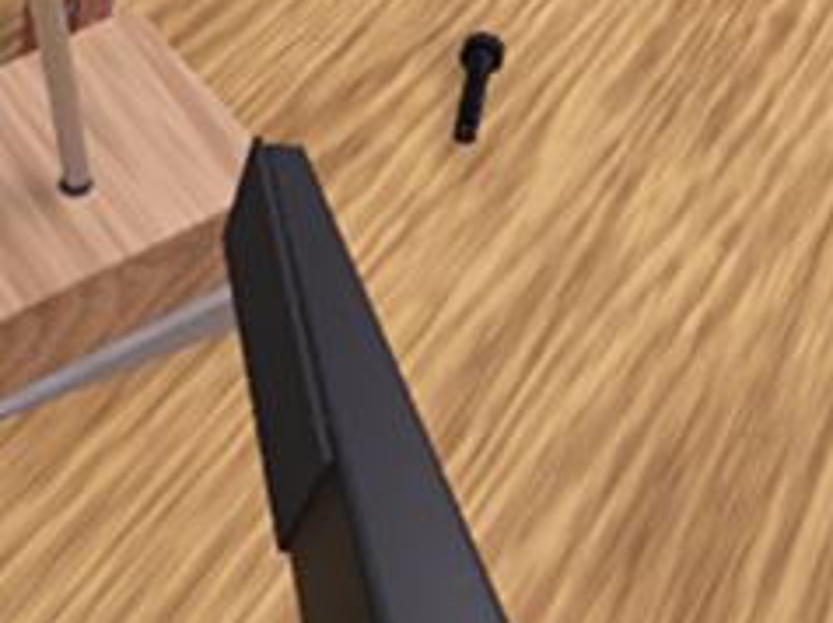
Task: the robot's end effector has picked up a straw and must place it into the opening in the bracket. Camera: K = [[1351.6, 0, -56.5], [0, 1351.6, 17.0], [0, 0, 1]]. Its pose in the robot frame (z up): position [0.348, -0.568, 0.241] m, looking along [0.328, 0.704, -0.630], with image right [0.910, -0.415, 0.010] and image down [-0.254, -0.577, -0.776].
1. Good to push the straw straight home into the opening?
Yes. It's lined up and straight, so slide it straight in.
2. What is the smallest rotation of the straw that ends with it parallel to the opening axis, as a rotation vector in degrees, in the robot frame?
[-1, 2, 0]
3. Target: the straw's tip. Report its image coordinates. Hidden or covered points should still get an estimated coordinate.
(76, 174)
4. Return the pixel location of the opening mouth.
(75, 183)
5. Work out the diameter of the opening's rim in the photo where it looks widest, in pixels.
36
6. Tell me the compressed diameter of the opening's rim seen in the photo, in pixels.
28
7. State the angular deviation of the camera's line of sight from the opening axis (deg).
39
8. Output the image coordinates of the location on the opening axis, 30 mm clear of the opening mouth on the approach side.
(61, 84)
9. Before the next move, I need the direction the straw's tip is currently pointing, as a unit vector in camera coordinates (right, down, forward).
[0.18, 0.70, 0.70]
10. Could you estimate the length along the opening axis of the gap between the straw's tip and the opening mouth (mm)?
3.1
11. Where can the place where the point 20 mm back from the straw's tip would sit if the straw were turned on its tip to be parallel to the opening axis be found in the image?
(67, 109)
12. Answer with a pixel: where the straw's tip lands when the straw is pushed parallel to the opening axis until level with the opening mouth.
(78, 184)
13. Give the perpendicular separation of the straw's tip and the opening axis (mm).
0.7
